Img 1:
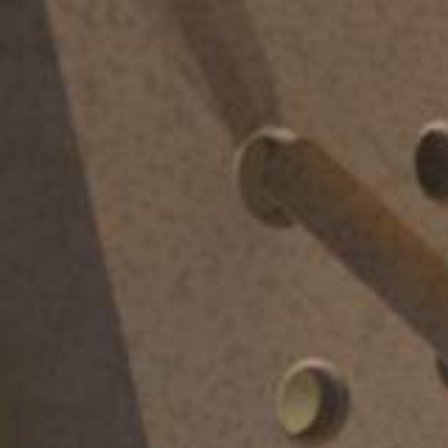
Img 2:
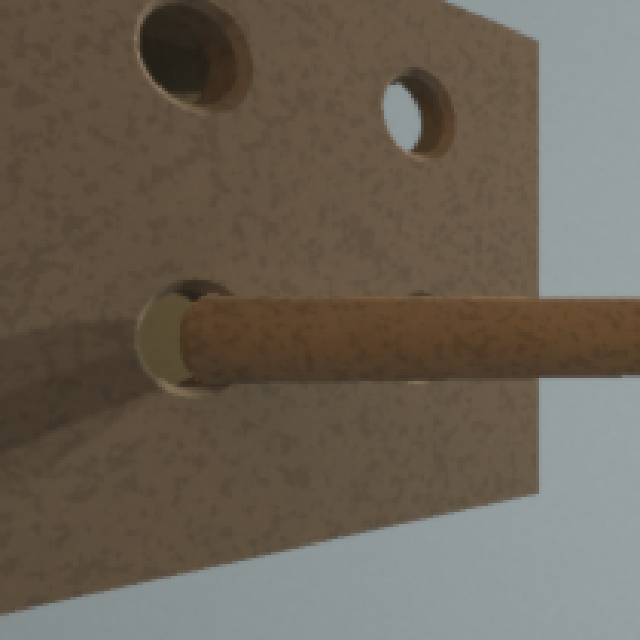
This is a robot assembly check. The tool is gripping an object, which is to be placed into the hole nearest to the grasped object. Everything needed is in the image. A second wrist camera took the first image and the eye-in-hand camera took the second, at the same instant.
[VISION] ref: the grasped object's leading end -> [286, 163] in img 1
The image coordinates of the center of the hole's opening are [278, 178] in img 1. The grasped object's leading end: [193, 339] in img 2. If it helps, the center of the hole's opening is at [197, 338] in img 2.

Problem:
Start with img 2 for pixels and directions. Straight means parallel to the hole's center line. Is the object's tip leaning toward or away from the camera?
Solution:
It's leaning toward the camera.

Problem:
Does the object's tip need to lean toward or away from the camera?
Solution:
It needs to lean away from the camera.

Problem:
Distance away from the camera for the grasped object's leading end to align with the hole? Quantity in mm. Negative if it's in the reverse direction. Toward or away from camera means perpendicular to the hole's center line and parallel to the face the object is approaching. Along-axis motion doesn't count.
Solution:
1.6

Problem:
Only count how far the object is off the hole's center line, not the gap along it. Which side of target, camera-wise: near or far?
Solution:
Near.

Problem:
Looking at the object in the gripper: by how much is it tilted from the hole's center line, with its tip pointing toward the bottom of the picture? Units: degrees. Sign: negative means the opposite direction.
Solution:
0
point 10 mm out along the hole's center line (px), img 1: [348, 185]
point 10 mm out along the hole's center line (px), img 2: [288, 338]
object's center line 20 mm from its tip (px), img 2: [459, 337]
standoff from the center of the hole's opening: 1.7 mm
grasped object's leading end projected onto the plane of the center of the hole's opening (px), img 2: [179, 339]
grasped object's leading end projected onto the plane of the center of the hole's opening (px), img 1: [275, 162]

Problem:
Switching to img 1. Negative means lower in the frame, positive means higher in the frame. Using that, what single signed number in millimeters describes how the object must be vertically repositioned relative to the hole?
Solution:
-1.5 mm

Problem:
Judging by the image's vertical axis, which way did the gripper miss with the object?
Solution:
Up

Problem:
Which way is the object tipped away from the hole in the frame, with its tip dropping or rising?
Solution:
rising
